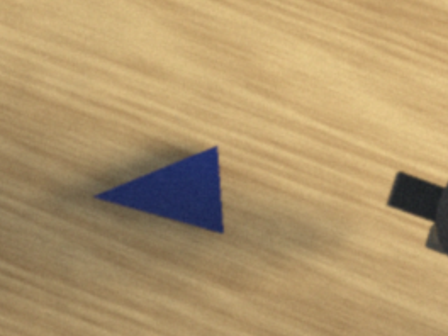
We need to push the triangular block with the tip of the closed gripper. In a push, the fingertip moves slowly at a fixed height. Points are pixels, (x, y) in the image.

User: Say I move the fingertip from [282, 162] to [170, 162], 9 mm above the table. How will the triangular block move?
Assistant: It slides, and turns counterclockwise by about 50° (seen from above).
